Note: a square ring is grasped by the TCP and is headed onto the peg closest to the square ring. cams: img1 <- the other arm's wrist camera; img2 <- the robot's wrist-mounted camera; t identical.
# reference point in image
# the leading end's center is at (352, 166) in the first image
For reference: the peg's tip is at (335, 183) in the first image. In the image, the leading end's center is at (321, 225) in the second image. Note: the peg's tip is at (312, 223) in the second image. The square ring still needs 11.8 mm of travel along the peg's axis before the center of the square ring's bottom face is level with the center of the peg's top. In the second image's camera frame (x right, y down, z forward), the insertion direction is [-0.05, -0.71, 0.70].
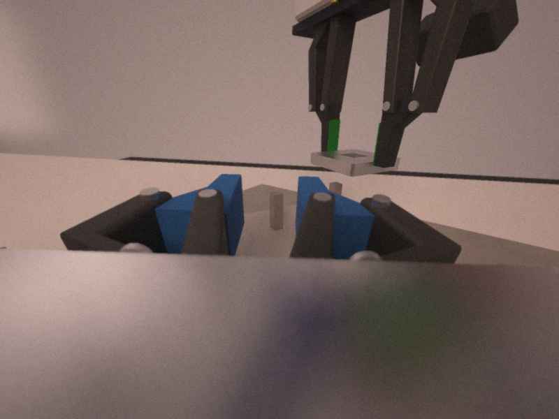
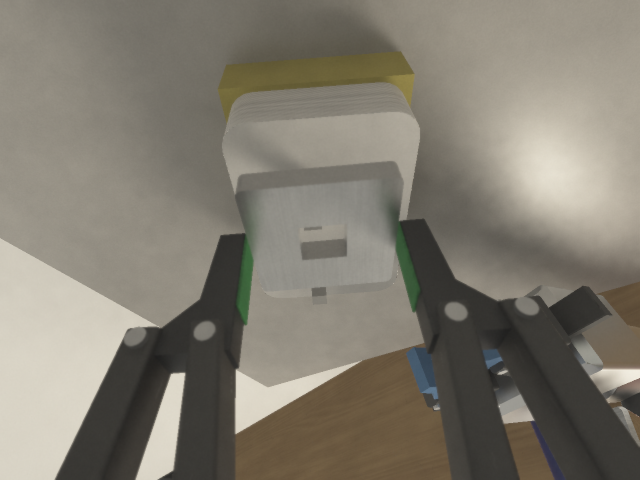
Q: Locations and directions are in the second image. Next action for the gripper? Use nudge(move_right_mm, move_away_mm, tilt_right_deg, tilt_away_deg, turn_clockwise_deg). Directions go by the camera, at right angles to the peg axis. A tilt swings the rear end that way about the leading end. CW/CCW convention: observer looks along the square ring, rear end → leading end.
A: nudge(-3.0, 10.3, 0, 0, 1)
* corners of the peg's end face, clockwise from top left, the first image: (329, 182), (336, 181), (342, 184), (335, 185)
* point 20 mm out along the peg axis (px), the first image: (338, 154)
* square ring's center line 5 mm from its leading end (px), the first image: (353, 158)
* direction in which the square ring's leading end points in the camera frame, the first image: [-0.01, 0.92, 0.39]
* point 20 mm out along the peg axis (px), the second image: (314, 268)
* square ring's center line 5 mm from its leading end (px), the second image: (322, 236)
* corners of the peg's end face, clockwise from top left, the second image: (302, 217), (321, 216), (322, 229), (304, 230)
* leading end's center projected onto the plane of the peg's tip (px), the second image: (319, 200)
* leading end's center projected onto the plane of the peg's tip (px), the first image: (350, 182)

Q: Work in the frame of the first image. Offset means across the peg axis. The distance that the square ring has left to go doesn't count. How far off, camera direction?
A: 4.8 mm too far from the camera.

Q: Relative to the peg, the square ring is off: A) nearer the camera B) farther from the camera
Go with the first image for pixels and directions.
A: B
